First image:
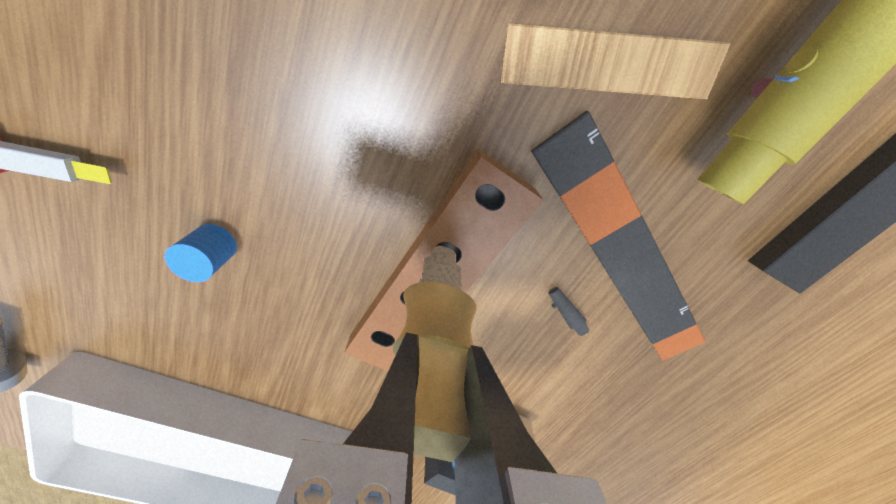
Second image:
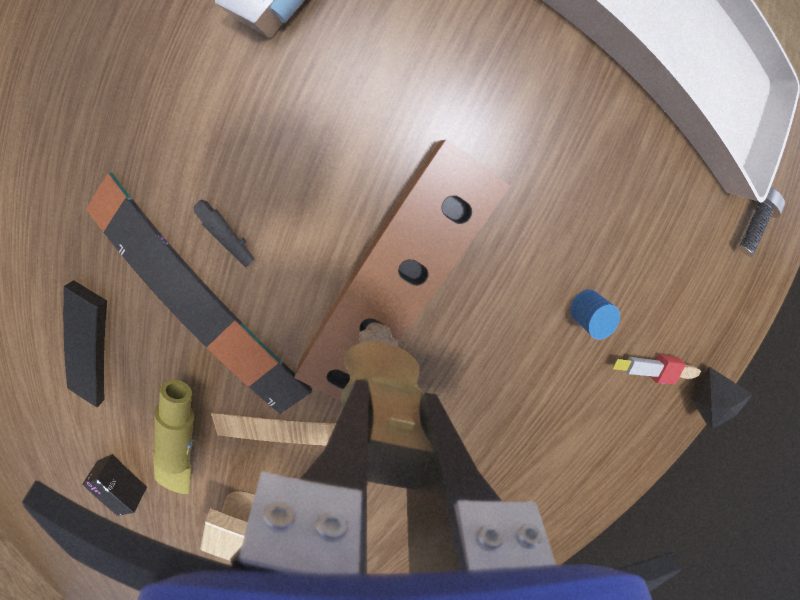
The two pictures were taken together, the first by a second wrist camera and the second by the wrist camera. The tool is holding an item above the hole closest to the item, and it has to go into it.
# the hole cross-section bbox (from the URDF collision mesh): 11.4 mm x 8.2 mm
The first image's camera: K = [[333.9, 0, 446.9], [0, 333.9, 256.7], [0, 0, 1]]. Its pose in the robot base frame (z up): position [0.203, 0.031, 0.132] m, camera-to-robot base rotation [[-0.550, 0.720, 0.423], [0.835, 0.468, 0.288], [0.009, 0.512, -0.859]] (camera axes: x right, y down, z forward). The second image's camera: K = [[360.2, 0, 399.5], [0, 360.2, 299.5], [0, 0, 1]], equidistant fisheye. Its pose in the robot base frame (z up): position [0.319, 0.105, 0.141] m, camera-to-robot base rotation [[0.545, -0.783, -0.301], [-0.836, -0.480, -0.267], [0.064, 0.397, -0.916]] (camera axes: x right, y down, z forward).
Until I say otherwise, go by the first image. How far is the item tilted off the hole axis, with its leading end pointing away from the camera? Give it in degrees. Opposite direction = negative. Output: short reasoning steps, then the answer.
Leading end at (443, 254)
50 mm back along its center line: (437, 354)
If it were straight, that would be at (443, 343)
The difference has a component of 10.7 px further from the camera
At about 2.52 px/mm, that's 10.7 / 2.52 = 4.2 mm
Its tail end leans asin(4.2 / 50) = 5° that way, so its leading end points nearer to the camera
Answer: -5

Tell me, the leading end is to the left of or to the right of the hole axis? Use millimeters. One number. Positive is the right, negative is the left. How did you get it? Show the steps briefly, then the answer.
Leading end at (443, 254), hole at (448, 253)
Gap along the axis ≈ 1.0 mm
Pushed straight in, it lands at (443, 252)
Its miss has a component of 4.5 px to the left
Scale that way ≈ 2.42 px/mm
Offset = 4.5 / 2.42 = 1.9 mm
Answer: -1.9

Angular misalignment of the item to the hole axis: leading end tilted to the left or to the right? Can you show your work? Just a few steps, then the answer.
Leading end at (443, 254)
50 mm back along its center line: (437, 354)
If it were straight, that would be at (443, 343)
The difference has a component of 6.6 px to the left
At about 3.51 px/mm, that's 6.6 / 3.51 = 1.9 mm
Its tail end leans asin(1.9 / 50) = 2° that way, so its leading end points to the right
Answer: Right

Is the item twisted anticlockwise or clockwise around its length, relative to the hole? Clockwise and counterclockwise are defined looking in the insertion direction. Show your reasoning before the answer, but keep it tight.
Across its leading end, its midline runs from (432, 250) to (454, 257)
Matched to the hole, that would run from (433, 248) to (453, 259)
So it's rolled about 12° anticlockwise
Answer: Anticlockwise

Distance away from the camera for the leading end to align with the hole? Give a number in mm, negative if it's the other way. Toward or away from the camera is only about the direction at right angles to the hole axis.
0.2

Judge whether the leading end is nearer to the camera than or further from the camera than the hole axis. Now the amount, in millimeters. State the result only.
0.2 mm nearer
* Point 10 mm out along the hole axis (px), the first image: (448, 266)
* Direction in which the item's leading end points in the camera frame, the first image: [0.03, -0.58, 0.81]
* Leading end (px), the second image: (378, 331)
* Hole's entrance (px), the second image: (373, 330)
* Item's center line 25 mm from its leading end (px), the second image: (381, 361)
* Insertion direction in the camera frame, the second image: [-0.06, -0.40, 0.92]
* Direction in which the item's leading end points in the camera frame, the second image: [-0.10, -0.32, 0.94]
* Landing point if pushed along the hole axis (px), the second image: (378, 330)

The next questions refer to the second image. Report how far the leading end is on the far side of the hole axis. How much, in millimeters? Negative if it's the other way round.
0.1
